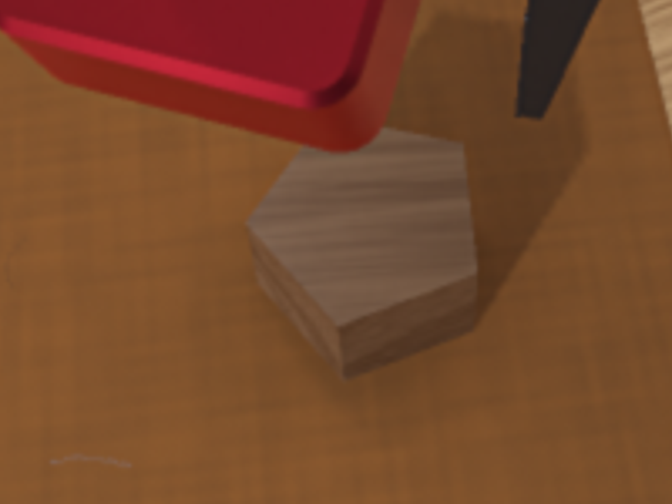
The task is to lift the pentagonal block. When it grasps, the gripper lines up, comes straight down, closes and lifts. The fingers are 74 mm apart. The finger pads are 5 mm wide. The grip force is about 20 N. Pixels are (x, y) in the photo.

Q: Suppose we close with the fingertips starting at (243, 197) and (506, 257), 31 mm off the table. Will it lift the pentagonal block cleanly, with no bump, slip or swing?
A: Yes
